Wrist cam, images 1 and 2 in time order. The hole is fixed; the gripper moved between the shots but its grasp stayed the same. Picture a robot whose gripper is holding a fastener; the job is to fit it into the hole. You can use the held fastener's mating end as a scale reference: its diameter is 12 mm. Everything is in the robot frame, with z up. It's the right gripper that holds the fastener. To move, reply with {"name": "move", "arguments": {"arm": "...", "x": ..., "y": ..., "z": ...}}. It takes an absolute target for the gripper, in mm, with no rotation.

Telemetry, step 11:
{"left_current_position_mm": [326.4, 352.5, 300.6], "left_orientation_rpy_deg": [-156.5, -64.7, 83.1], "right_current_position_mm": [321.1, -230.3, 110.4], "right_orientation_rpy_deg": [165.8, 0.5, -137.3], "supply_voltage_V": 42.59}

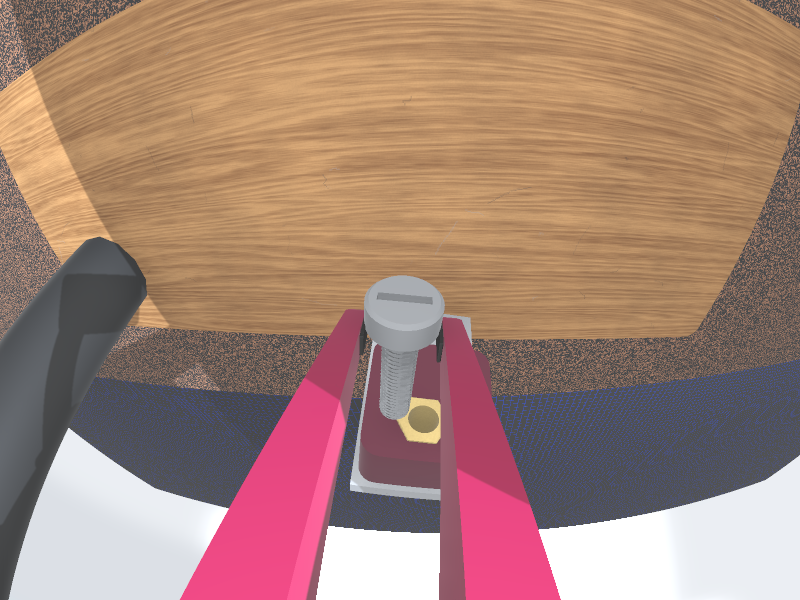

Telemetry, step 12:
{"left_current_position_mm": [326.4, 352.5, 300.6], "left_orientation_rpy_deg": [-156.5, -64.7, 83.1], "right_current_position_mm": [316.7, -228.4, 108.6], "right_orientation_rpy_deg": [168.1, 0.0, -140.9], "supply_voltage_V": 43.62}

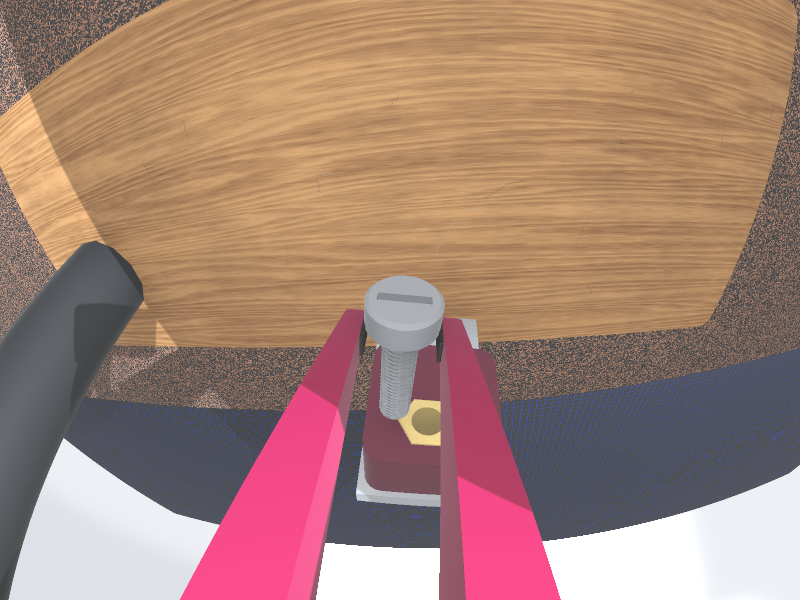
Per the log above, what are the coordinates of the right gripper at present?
[316.7, -228.4, 108.6]
